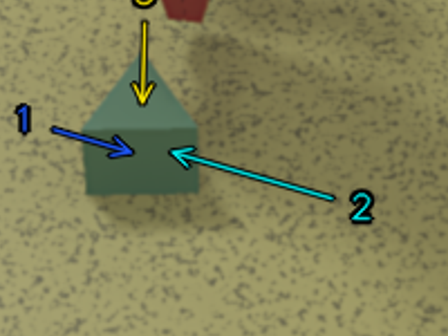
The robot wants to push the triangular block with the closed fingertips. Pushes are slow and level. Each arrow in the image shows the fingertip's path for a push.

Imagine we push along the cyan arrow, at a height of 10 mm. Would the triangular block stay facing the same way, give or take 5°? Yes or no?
No
